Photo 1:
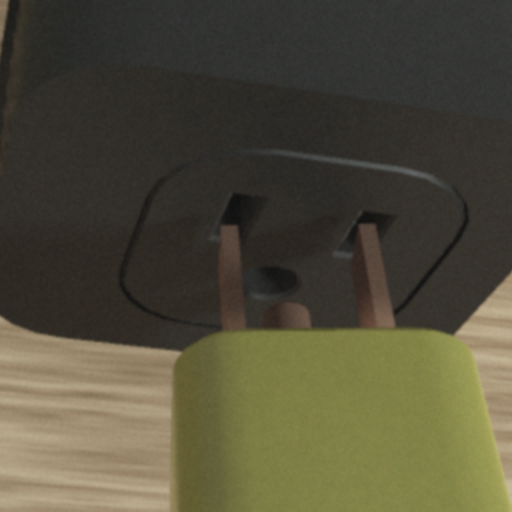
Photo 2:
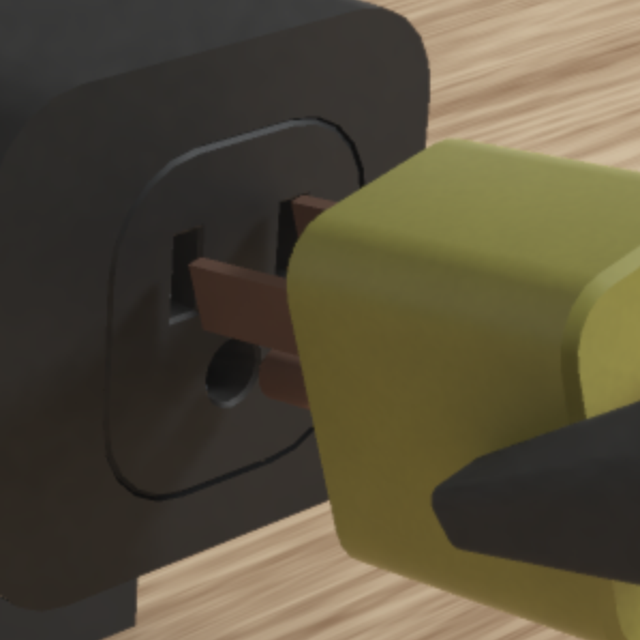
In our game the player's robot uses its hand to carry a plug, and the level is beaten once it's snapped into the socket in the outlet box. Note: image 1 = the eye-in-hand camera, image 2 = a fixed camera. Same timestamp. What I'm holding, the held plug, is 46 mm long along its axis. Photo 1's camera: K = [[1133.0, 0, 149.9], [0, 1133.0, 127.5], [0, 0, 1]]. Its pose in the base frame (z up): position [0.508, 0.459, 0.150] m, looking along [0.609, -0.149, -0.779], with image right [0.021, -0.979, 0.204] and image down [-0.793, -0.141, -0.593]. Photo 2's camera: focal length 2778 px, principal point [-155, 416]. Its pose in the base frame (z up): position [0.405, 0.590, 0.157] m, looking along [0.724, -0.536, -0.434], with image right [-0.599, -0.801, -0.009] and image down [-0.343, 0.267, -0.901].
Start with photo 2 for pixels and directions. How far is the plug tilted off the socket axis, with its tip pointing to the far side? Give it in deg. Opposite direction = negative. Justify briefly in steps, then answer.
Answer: Tip at [261, 312]
30 mm back along its center line: [529, 384]
If it were straight, that would be at [526, 431]
The difference has a component of 14.5 px to the near side
At about 7.21 px/mm, that's 14.5 / 7.21 = 2.0 mm
Its tail end leans asin(2.0 / 30) = 4° that way, so its tip points to the far side
So: 4

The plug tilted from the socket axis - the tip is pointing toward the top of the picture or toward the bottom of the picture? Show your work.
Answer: Tip at [261, 312]
30 mm back along its center line: [529, 384]
If it were straight, that would be at [526, 431]
The difference has a component of 44.4 px toward the top of the picture
At about 12.63 px/mm, that's 44.4 / 12.63 = 3.5 mm
Its tail end leans asin(3.5 / 30) = 7° that way, so its tip points toward the bottom of the picture
So: down

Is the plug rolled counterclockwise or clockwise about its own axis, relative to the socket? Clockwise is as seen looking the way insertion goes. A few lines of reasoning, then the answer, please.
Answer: Across its tip, its midline runs from [243, 229] to [278, 393]
Matched to the socket, that would run from [257, 223] to [265, 400]
So it's rolled about 12° counterclockwise
So: counterclockwise

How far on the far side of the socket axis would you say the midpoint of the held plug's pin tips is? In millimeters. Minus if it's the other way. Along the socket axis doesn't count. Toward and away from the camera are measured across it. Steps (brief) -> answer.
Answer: Photo 2: tip at [261, 312], socket at [237, 311]
Photo 1: tip at [290, 276], socket at [285, 255]
Let g be the gap along the axis, d the offset away from photo 2's camera, and s the offset downward in photo 2
s ≈ -0.7 mm
In photo 2 it looks 2.0 mm out along the axis: 0.76 g + 0.65 d = 2.0
In photo 1 it looks 0.3 mm across the axis (right is positive): 0.64 d - 0.77 s = 0.3
Solving: g = 3.0 mm, d = -0.4 mm
So: -0.4
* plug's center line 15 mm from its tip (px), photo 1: [306, 412]
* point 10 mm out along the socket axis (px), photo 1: [290, 346]
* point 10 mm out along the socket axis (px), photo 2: [318, 347]
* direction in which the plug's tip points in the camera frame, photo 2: [-0.59, -0.22, 0.77]
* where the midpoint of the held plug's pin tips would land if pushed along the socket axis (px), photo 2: [238, 302]
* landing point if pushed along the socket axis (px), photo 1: [288, 250]
